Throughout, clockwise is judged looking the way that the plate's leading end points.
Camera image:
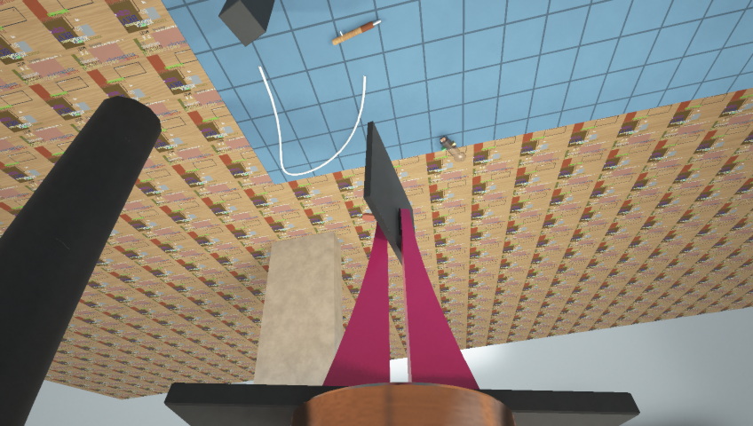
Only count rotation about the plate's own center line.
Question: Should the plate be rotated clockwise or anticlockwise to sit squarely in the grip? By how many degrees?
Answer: clockwise, 23 degrees

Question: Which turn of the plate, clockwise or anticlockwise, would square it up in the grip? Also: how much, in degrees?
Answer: clockwise, 23 degrees
